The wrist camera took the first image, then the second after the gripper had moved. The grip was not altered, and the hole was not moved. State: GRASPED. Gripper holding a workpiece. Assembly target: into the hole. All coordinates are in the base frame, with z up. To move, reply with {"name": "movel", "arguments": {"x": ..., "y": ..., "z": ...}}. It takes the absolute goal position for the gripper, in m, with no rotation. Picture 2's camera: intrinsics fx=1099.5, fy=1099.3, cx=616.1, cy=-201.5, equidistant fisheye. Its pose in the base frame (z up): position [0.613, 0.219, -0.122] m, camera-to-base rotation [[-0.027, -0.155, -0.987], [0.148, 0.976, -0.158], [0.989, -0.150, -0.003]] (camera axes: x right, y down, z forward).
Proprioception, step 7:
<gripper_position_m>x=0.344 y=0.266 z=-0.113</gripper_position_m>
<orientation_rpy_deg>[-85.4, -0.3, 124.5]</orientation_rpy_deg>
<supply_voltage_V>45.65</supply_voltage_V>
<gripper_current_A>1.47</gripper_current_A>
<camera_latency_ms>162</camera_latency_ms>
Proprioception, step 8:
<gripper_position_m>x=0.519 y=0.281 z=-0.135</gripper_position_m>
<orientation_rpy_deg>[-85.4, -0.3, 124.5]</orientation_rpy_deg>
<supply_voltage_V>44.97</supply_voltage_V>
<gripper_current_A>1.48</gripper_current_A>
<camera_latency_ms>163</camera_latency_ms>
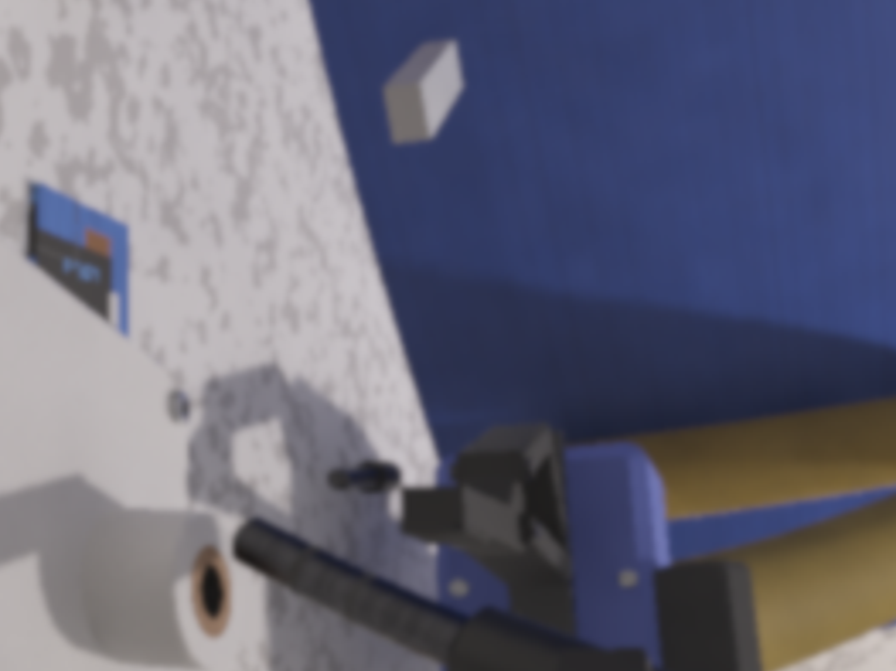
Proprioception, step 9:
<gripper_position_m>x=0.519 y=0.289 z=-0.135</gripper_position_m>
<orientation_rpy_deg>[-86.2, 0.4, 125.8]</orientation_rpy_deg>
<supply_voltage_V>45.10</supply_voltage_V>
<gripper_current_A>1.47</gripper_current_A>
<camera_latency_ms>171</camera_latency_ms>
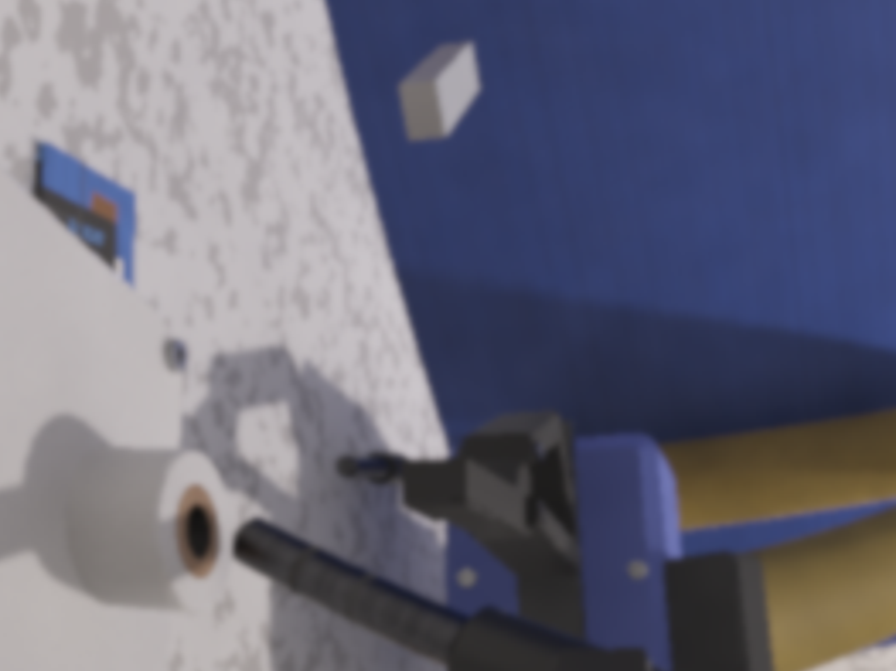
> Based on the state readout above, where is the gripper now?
x=0.519 y=0.289 z=-0.135
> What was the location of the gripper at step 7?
x=0.344 y=0.266 z=-0.113
